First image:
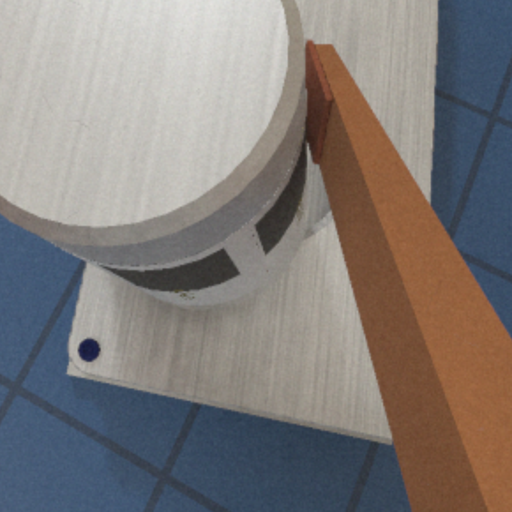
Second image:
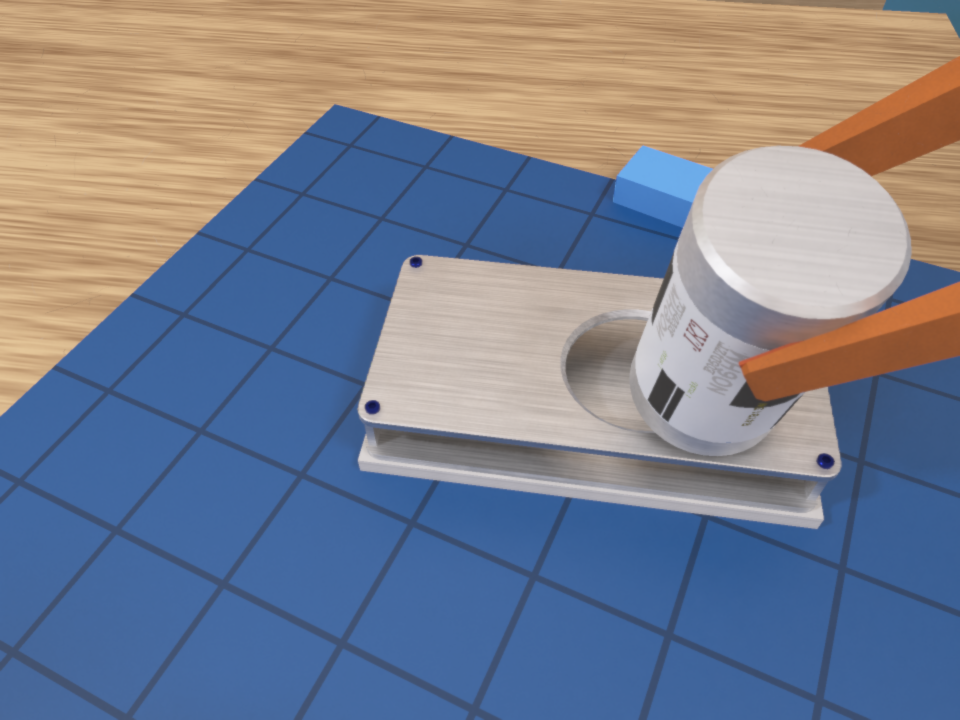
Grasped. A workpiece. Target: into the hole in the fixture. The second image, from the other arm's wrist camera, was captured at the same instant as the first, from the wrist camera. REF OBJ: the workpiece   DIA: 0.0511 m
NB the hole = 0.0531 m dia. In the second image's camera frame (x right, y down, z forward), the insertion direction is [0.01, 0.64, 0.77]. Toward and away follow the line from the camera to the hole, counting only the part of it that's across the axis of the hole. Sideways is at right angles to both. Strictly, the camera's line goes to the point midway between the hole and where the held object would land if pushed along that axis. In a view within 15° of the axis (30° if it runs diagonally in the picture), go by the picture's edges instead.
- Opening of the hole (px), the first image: (252, 142)
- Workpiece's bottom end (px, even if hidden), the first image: (203, 205)
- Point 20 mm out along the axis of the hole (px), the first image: (264, 116)
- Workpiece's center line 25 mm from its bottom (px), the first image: (187, 179)
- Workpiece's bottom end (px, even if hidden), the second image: (703, 387)
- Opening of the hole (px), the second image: (639, 367)
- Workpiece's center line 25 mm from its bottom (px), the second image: (724, 353)
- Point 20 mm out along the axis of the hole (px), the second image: (649, 329)
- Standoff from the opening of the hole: 5.1 mm
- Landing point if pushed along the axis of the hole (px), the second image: (700, 396)
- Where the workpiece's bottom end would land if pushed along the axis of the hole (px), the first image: (201, 210)
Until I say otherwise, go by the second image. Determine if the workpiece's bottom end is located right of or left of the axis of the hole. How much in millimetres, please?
22.6 mm right
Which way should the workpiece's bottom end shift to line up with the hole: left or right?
Left
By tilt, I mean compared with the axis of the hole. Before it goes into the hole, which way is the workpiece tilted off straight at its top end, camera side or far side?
Camera side
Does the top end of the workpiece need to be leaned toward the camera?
No
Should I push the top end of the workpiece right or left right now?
Left
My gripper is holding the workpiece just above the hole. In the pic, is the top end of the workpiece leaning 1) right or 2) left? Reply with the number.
1
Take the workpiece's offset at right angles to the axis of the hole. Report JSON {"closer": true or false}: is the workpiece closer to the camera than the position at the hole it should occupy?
{"closer": true}
